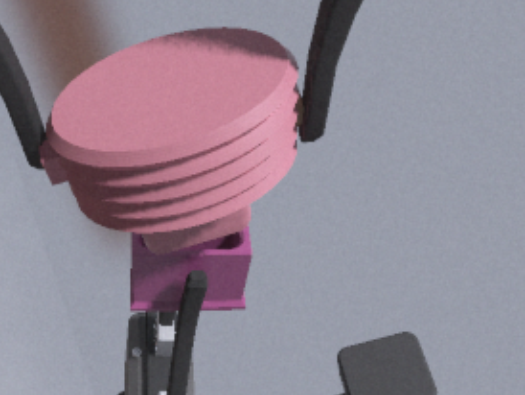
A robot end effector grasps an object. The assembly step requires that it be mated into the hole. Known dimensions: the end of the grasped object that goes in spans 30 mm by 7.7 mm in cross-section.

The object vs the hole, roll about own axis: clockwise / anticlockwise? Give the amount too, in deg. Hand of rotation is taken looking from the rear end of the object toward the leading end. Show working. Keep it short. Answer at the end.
Across its leading end, its midline runs from (150, 247) to (247, 218)
Matched to the hole, that would run from (149, 240) to (249, 225)
So it's rolled about 11° anticlockwise
Answer: anticlockwise, 11 degrees
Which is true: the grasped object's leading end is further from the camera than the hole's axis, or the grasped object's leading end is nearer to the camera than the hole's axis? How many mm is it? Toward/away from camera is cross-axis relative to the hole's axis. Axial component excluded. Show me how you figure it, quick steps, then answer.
Leading end at (198, 232), hole at (190, 236)
Gap along the axis ≈ 12.5 mm
Pushed straight in, it lands at (196, 261)
Its miss has a component of 24.8 px nearer to the camera
Scale that way ≈ 2.62 px/mm
Offset = 24.8 / 2.62 = 9.5 mm
Answer: nearer, 9.5 mm
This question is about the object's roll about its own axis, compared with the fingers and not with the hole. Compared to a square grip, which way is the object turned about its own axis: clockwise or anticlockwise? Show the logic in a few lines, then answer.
Across its leading end, its midline runs from (150, 247) to (247, 218)
Square in the fingers, that would run from (149, 241) to (249, 224)
So it's rolled about 9° anticlockwise
Answer: anticlockwise
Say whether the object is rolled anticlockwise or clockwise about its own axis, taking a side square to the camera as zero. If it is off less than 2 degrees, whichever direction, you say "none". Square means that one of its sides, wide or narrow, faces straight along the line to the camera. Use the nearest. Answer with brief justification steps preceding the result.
Across its leading end, its midline runs from (150, 247) to (247, 218)
Square to the camera, that would run from (149, 244) to (248, 221)
So it's rolled about 5° anticlockwise
Answer: anticlockwise
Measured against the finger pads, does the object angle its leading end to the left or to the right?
right
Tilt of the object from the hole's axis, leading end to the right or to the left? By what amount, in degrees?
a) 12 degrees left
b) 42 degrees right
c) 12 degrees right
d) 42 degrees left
c
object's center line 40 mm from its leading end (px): (171, 104)
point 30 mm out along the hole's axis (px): (196, 156)
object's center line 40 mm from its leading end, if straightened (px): (210, 103)
